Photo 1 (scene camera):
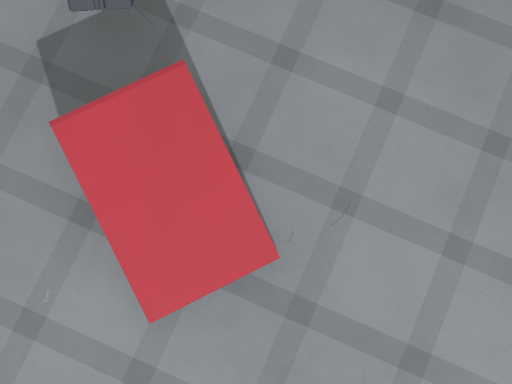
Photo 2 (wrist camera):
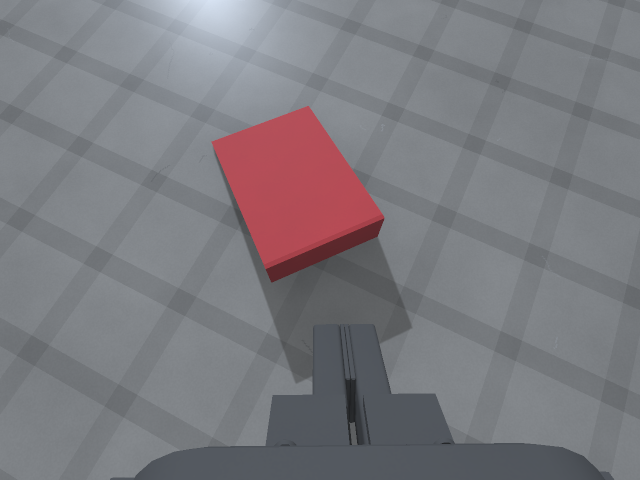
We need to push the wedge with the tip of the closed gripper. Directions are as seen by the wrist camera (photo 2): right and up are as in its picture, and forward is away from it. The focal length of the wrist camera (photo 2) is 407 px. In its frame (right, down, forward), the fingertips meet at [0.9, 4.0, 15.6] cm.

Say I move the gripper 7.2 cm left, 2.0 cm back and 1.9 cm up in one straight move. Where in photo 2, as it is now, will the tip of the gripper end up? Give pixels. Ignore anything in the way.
[131, 301]

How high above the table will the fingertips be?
4.0 cm

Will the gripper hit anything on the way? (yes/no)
no
